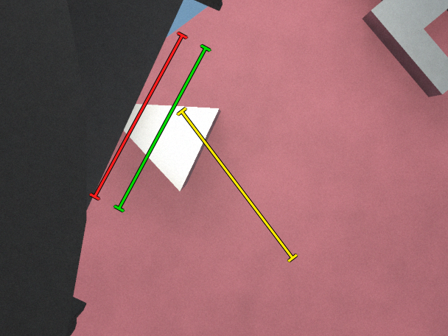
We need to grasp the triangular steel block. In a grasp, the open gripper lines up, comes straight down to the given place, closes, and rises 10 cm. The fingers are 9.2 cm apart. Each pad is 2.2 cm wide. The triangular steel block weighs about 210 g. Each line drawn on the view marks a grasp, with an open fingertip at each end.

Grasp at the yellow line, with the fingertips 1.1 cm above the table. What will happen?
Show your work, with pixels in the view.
Open fingertips: (181, 111) and (292, 258)
Way in: a finger hits the triangular steel block at (133, 141).
Answer: A finger hits the triangular steel block on the way in.
